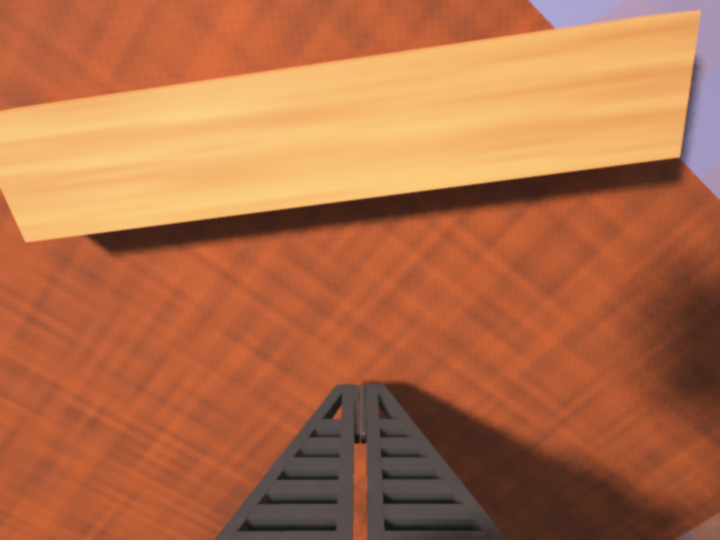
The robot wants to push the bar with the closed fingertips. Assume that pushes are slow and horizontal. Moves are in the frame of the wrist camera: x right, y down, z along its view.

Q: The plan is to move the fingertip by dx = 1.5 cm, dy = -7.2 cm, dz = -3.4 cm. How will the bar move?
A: It slides, and turns counterclockwise by about 20° (seen from above).

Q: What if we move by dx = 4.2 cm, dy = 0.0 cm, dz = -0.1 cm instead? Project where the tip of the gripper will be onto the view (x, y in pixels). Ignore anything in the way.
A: [510, 390]

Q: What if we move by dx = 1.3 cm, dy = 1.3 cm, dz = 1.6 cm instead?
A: [401, 418]

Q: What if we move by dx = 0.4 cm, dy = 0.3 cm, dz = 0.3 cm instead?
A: [373, 397]
